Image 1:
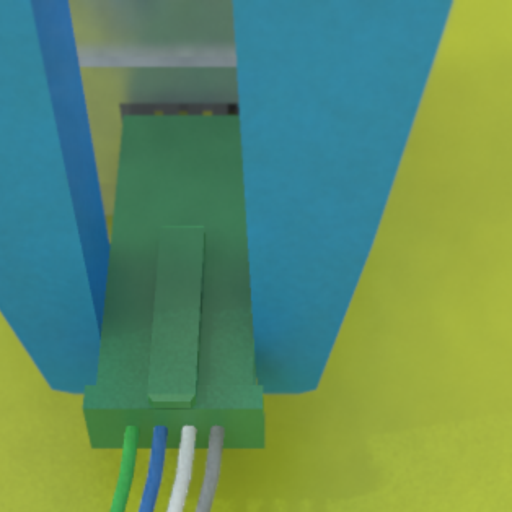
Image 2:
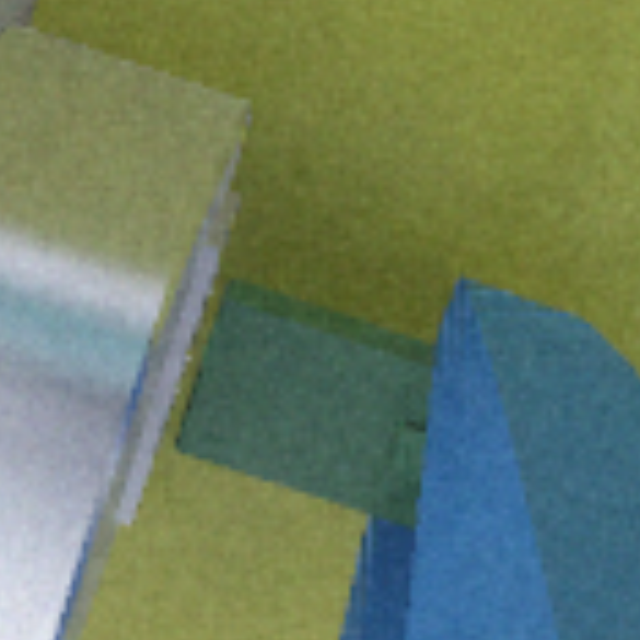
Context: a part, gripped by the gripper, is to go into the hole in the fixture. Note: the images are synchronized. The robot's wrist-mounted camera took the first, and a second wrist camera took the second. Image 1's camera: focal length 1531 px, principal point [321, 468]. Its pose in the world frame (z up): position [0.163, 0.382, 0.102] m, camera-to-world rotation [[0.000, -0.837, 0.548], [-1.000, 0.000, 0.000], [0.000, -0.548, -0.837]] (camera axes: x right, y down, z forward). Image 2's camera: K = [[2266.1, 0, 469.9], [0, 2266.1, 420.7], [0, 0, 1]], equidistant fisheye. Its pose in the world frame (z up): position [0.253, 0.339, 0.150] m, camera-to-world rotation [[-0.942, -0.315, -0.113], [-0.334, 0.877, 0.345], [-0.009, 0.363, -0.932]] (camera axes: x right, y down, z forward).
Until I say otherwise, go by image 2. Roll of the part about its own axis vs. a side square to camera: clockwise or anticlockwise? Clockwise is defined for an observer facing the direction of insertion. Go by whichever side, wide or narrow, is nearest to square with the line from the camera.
Anticlockwise

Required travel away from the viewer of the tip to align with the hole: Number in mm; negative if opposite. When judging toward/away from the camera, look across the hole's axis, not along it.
0.3

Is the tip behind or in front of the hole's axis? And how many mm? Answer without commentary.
In front, 0.3 mm

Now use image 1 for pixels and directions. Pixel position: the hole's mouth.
[194, 127]

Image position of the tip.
[194, 133]

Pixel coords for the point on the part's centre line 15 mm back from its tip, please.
[185, 274]

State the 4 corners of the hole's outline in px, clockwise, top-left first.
[118, 103], [265, 103], [267, 150], [125, 150]

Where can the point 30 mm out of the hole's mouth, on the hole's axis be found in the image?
[175, 428]

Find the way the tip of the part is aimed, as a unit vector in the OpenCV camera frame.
[0.00, -0.84, 0.55]

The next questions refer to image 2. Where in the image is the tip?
[200, 362]

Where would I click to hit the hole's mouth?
[187, 356]

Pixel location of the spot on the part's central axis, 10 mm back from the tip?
[346, 411]

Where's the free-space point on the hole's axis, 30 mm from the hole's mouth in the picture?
[619, 500]

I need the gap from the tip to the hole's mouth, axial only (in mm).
1.0 mm

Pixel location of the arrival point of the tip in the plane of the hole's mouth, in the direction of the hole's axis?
[186, 358]

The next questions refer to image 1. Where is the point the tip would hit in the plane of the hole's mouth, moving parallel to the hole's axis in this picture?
[194, 124]

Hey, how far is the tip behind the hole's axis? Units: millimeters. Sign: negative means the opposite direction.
-0.3
